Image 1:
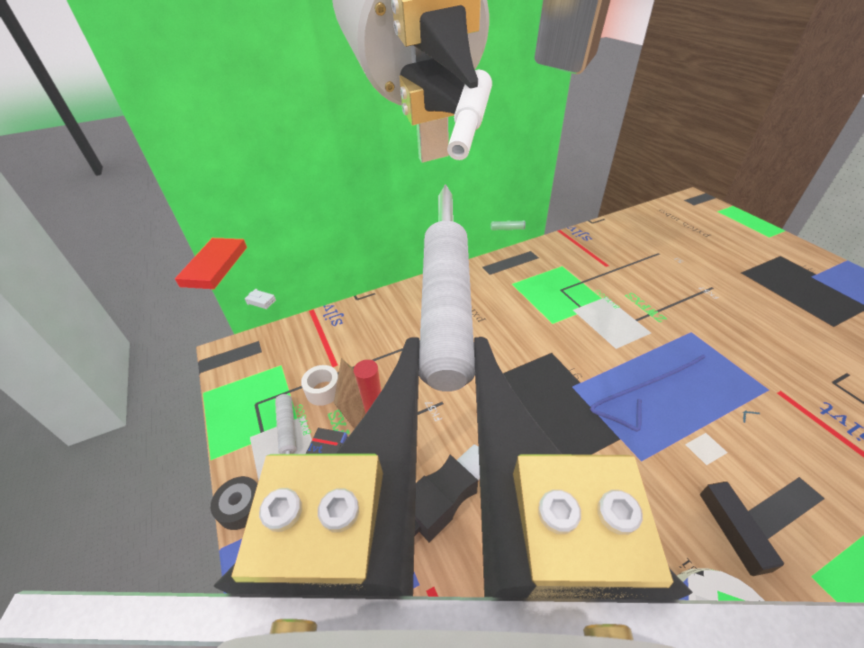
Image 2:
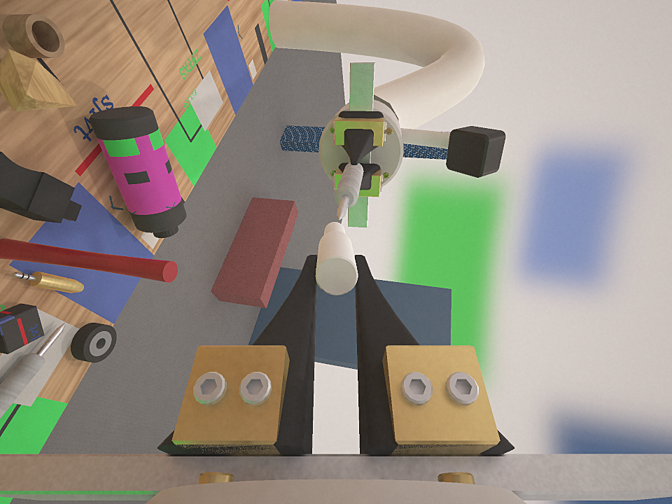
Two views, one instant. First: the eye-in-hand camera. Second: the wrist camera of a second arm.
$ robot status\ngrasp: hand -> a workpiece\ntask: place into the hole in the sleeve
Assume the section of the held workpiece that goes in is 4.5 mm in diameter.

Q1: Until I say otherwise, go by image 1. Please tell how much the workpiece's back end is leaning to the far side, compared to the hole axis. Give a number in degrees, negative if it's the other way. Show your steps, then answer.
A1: Tip at x=445, y=185
50 mm back along its center line: x=446, y=288
If it were straight, that would be at x=408, y=303
The difference has a component of 20.7 px to the near side
At about 2.08 px/mm, that's 20.7 / 2.08 = 10.0 mm
Its back end leans asin(10.0 / 50) = 12° that way, so its tip points to the far side
=> -12
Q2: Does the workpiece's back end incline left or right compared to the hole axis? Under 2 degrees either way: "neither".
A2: Right
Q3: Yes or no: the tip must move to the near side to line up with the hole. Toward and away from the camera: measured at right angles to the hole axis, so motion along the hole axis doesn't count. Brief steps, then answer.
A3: Image 1: tip at x=445, y=185, hole at x=458, y=150
Image 2: tip at x=339, y=219, hole at x=334, y=231
Let g be the gap along the axis, d the offset away from image 1's camera, and s the offset to the right in image 1
s ≈ -0.5 mm
In image 1 it looks 11.8 mm out along the axis: 0.6 g + 0.8 d = 11.8
In image 2 it looks 2.5 mm across the axis (right is positive): -0.98 d - 0.21 s = 2.5
Solving: g = 22.9 mm, d = -2.4 mm
=> No
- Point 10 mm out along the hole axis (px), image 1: x=452, y=167
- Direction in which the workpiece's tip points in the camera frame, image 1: [0.02, -0.75, 0.66]
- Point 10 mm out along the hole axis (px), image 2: x=334, y=226
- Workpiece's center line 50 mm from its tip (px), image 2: x=349, y=184
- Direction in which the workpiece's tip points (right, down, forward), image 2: [-0.13, 0.50, -0.86]
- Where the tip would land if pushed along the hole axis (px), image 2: x=340, y=231
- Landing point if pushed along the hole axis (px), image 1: x=458, y=144
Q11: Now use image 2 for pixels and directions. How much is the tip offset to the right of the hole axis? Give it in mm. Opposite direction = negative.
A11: 2.4
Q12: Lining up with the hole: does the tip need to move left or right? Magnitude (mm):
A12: Left, 2.4 mm
